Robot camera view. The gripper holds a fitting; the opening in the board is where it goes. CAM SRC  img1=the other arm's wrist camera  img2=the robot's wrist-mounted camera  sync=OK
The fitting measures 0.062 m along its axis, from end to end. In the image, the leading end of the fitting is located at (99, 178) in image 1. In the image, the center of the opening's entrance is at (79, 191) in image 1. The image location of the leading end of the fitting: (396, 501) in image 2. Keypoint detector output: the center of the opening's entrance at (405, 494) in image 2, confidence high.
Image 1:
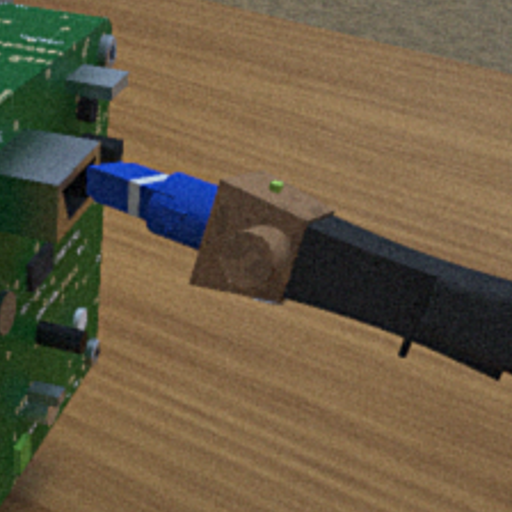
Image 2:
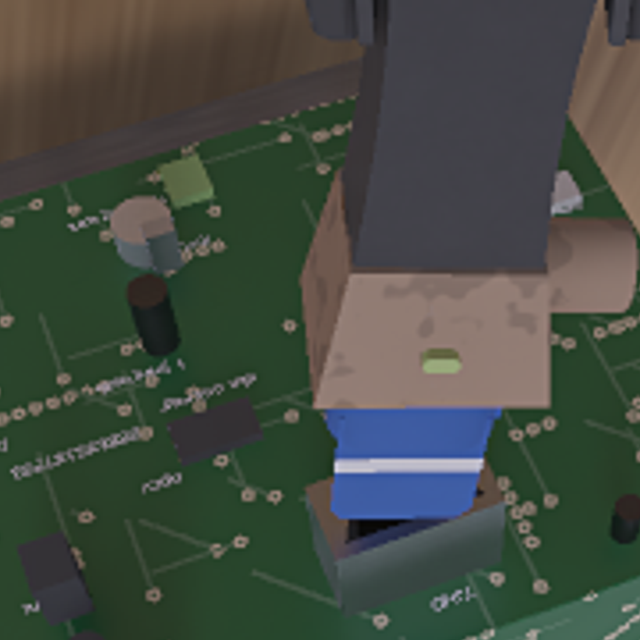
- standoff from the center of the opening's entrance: 2.6 mm
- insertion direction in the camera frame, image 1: [-0.94, -0.23, 0.23]
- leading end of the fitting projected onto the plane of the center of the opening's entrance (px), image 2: (397, 515)
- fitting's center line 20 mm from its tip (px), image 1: (222, 223)
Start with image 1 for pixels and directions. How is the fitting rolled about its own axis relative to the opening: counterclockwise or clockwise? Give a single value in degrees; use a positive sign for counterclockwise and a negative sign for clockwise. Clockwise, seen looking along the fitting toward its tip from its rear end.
-16
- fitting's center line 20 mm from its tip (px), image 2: (421, 347)
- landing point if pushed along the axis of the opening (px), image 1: (83, 175)
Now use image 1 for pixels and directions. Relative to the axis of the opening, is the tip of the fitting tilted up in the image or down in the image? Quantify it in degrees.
up, 9 deg
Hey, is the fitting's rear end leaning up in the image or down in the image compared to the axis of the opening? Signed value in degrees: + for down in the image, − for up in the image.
9
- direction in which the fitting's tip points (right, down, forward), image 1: [-0.87, -0.39, 0.31]
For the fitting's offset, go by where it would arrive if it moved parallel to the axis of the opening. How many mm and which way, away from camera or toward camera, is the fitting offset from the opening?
0.6 mm away from the camera.
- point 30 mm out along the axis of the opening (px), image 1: (279, 229)
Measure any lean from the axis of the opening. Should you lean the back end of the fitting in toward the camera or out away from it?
away
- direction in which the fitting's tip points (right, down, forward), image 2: [-0.13, 0.55, 0.83]
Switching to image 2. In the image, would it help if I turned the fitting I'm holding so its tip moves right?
Yes
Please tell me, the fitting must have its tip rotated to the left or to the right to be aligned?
To the right.
